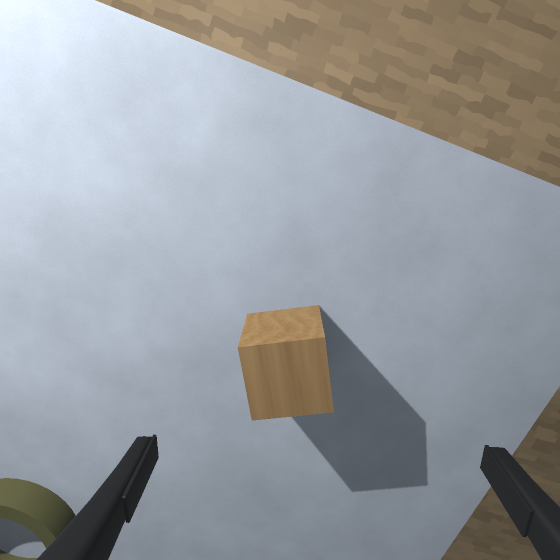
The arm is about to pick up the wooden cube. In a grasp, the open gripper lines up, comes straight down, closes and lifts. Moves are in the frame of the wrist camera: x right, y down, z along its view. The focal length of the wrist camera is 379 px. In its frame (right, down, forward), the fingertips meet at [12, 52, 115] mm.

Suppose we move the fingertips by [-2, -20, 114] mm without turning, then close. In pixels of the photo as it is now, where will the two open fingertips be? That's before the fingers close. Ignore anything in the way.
[215, 331] and [377, 335]

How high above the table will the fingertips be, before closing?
30 mm

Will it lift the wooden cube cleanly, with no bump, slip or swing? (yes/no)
yes

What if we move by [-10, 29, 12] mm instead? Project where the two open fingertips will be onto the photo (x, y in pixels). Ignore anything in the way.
[140, 517] and [434, 528]

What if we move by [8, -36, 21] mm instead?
[199, 320] and [472, 327]

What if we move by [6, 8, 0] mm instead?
[177, 472] and [501, 482]

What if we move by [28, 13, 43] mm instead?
[257, 431] and [493, 438]
